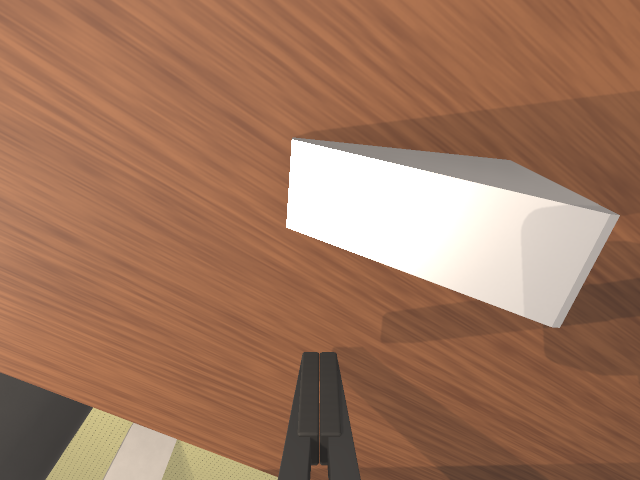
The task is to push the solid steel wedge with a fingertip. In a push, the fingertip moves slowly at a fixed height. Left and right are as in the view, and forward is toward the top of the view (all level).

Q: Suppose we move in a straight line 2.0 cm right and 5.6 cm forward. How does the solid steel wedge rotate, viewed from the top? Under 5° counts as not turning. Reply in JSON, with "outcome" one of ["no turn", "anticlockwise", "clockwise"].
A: {"outcome": "clockwise"}

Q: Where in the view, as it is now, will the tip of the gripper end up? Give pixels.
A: (386, 228)

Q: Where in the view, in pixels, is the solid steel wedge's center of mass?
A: (437, 214)

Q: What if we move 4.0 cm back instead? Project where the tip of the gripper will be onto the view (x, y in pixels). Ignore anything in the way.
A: (319, 436)
